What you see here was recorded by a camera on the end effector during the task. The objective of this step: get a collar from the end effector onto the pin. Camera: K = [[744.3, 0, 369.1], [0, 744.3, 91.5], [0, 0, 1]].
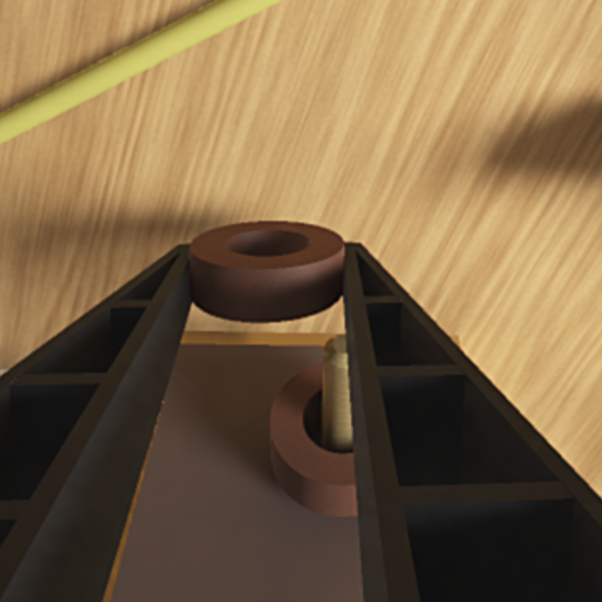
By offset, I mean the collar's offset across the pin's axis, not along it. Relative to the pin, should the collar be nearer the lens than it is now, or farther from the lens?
Nearer
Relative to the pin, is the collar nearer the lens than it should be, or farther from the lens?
Farther
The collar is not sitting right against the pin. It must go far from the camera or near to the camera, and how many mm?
Near to the camera, by 7 mm.
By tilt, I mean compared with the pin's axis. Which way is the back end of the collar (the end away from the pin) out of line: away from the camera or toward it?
Away from the camera
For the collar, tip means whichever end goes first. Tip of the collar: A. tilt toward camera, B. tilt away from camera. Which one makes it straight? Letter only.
B
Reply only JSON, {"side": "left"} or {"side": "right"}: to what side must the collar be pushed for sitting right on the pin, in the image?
{"side": "right"}
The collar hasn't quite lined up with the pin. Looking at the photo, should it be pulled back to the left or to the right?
It should be pulled back to the right.
